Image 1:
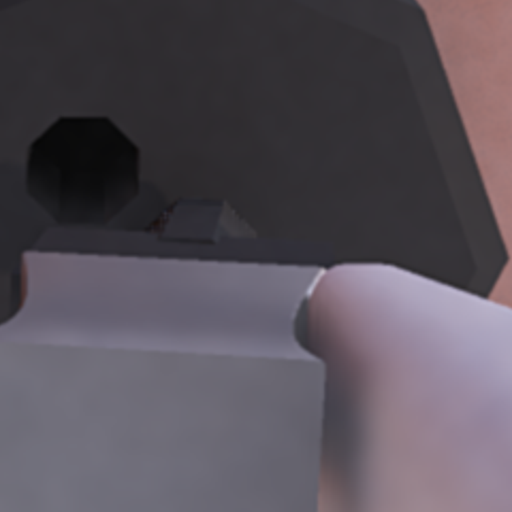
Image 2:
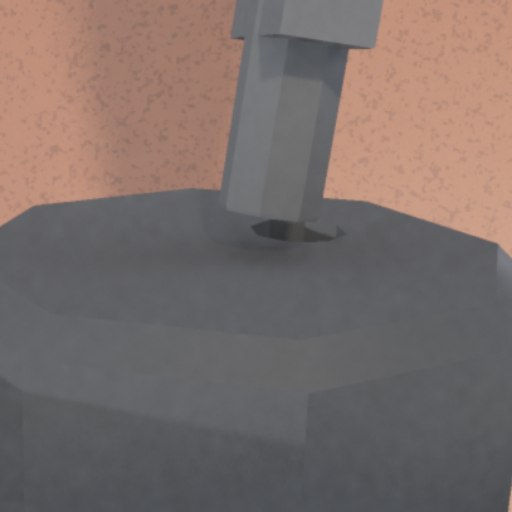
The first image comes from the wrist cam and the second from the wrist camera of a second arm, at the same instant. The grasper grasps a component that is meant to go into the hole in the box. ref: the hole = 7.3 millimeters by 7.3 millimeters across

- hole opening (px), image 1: (82, 171)
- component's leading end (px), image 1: (200, 252)
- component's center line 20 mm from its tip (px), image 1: (178, 315)
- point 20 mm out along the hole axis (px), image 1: (82, 271)
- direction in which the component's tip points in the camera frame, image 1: [0.14, -0.18, 0.97]
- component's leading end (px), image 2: (267, 213)
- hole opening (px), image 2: (297, 230)
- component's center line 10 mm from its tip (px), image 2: (290, 75)
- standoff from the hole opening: 3.3 mm
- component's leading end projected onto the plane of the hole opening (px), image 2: (265, 256)
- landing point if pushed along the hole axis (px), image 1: (197, 236)
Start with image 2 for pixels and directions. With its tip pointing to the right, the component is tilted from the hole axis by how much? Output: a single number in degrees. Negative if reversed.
-6
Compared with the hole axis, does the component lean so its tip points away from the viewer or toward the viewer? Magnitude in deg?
8° toward
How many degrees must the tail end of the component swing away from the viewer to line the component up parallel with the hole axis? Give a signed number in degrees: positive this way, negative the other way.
-8
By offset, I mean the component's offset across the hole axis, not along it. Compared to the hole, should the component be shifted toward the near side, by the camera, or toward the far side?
Toward the far side, 8.4 mm.
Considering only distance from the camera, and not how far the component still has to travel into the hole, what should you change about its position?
Move it farther from the camera
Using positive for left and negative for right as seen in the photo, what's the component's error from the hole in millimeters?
+2.4 mm
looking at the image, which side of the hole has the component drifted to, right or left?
left
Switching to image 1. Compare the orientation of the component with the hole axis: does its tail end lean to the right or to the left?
left
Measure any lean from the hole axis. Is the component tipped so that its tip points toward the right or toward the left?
Its tip points toward the right.
